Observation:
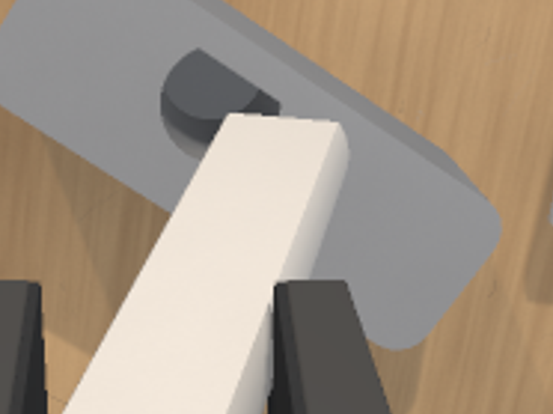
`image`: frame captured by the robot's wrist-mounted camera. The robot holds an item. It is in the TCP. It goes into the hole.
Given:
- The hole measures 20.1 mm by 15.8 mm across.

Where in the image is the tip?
x=282, y=152
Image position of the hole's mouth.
x=220, y=104
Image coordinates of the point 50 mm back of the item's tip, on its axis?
x=200, y=335
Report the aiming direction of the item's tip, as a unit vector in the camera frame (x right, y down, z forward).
[0.27, -0.54, 0.80]
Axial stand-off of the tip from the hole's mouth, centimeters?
Unclear from nearly end-on: probably 1.20 to 3.50 cm. A look from the side would settle it.
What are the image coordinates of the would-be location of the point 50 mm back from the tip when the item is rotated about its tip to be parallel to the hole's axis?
x=322, y=257
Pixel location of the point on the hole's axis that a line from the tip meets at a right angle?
x=228, y=141
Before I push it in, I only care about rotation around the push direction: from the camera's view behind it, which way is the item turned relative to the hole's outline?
Counterclockwise
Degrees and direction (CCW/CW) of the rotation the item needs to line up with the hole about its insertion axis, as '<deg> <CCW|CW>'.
33.3 CW
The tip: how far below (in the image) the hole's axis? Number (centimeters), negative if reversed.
0.16
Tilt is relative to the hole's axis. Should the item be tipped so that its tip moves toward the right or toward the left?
Its tip should move toward the left.
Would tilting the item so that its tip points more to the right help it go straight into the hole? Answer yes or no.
no
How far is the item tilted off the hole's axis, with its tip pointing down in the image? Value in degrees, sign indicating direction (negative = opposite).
-12.3
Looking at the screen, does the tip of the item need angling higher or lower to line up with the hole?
Lower
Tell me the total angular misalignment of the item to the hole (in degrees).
20.1 deg
